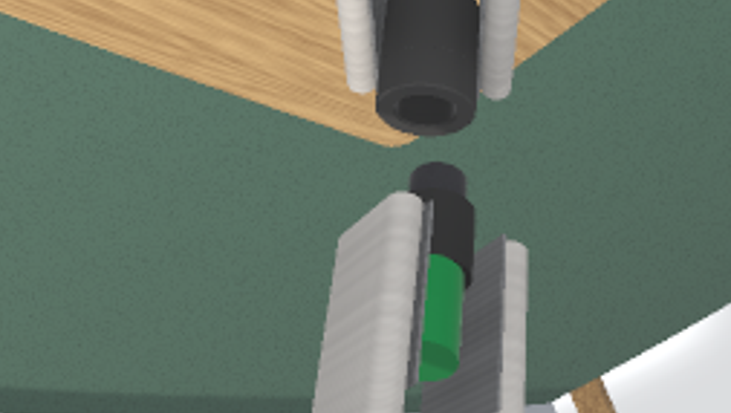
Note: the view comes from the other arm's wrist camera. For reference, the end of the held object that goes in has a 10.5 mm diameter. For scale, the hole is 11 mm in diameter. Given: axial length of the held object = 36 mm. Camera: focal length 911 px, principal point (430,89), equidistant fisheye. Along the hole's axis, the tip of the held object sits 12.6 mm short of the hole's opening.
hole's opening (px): (425,112)
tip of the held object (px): (438,179)
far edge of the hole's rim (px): (424,127)
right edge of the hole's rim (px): (454,114)
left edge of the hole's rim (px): (395,110)
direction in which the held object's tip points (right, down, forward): [0.07, -0.73, 0.68]
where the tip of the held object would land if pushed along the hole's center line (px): (442,119)
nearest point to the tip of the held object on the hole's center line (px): (420,172)
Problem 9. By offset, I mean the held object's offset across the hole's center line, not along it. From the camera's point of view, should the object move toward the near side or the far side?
Toward the near side.
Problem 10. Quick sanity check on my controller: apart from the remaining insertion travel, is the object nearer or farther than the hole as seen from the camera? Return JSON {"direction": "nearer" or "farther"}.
{"direction": "farther"}
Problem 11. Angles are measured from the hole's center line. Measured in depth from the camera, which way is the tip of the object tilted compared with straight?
Away from the camera
